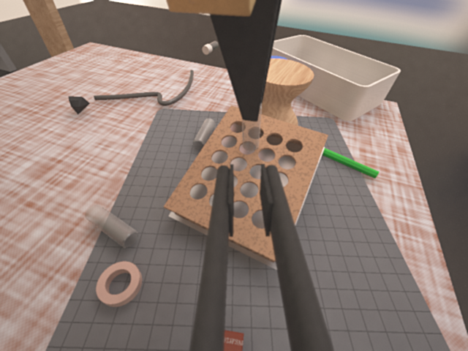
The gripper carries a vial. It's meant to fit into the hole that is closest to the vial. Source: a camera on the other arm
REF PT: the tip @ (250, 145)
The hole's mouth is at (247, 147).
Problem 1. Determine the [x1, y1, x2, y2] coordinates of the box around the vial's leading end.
[243, 140, 258, 151]
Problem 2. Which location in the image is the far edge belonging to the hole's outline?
(247, 141)
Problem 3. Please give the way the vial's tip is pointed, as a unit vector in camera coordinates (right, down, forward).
[0.04, 0.56, 0.83]
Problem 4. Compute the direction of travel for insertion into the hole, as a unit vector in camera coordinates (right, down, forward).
[0.07, 0.49, 0.87]
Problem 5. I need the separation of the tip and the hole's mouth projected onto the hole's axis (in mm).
1.6
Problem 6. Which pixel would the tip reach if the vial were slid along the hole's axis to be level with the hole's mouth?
(250, 146)
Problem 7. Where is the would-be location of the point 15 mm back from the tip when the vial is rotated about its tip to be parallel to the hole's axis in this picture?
(250, 134)
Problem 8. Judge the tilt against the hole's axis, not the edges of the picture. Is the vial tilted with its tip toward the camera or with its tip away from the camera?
It's tilted 5° with its tip toward the camera.
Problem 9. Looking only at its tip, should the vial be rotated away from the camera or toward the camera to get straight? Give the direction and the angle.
Away from the camera, 5°
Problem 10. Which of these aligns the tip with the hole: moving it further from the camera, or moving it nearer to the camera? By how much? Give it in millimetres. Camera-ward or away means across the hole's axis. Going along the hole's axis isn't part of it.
0.8 mm nearer
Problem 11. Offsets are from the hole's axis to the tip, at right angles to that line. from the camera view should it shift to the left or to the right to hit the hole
to the left
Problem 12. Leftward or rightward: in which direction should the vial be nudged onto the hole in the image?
Leftward
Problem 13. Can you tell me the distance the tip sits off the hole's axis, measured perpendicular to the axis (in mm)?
2.9
